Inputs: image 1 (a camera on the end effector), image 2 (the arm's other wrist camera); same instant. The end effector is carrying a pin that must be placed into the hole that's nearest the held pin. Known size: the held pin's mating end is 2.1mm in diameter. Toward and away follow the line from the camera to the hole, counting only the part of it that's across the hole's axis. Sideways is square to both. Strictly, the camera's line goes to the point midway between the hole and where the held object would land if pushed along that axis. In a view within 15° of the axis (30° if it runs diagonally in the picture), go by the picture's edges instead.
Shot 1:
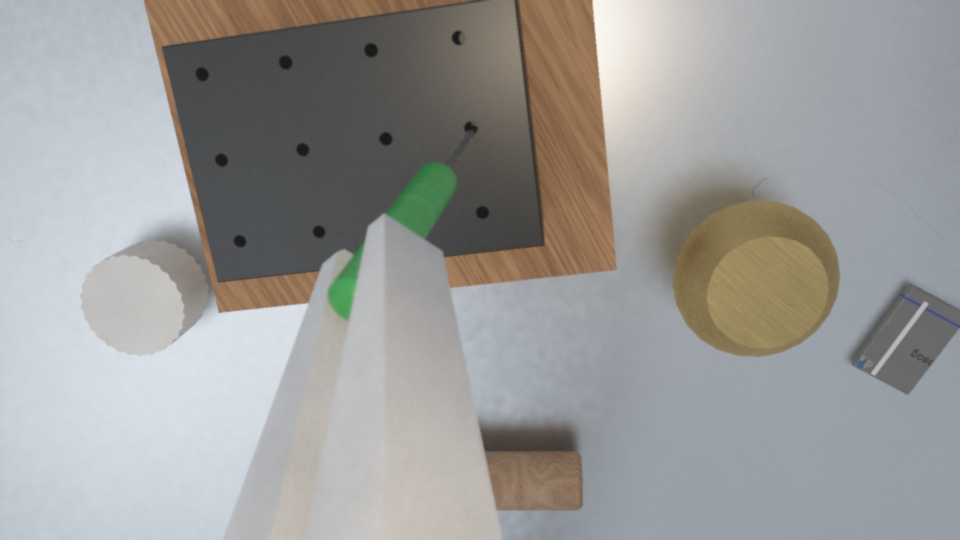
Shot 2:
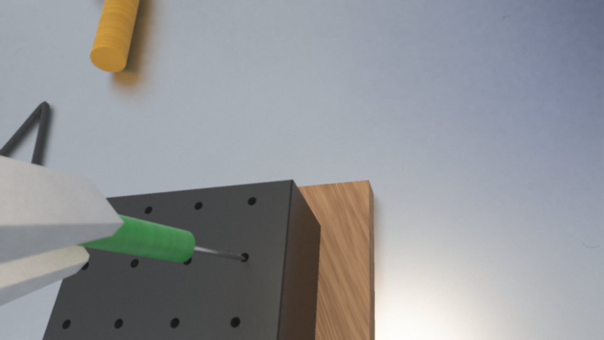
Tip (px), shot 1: (473, 130)
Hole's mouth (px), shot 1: (470, 128)
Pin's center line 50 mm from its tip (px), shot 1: (413, 214)
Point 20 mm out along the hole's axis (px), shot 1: (464, 136)
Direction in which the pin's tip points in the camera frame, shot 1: [0.26, -0.52, 0.81]
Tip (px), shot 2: (245, 258)
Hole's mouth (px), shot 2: (244, 257)
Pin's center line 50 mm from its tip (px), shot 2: (141, 238)
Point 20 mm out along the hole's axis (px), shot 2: (221, 235)
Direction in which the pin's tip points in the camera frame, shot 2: [0.51, 0.27, 0.82]
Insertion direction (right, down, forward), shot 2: [0.29, 0.52, 0.80]
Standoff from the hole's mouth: 0.2 mm
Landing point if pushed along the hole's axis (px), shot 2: (245, 259)
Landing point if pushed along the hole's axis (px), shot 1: (473, 130)

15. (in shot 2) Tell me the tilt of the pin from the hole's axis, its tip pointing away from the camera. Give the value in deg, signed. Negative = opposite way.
-1

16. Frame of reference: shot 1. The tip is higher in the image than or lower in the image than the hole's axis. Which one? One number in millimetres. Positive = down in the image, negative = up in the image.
0.5
